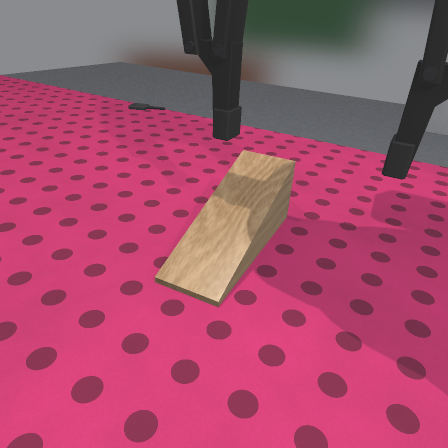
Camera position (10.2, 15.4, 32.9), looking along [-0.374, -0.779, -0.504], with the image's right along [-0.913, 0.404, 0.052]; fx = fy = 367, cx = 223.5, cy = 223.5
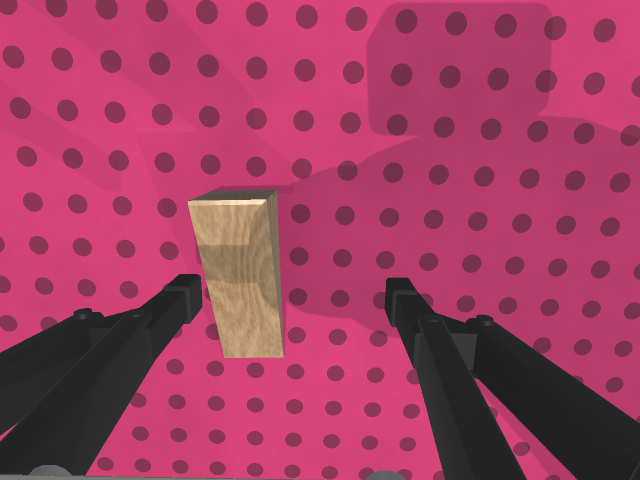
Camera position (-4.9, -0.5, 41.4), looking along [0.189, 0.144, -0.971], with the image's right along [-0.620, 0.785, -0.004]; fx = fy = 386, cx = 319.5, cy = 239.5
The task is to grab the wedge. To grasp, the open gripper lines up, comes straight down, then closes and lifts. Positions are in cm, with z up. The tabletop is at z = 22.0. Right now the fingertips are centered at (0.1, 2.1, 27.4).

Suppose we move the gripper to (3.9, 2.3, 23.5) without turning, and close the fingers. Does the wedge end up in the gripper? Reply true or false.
false

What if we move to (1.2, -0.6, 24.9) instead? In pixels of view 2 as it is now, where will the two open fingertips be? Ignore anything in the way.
(155, 253) and (314, 256)

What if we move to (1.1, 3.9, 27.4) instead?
(224, 335) and (402, 338)

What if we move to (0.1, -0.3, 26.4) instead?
(160, 247) and (335, 250)

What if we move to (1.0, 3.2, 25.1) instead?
(226, 302) and (382, 305)
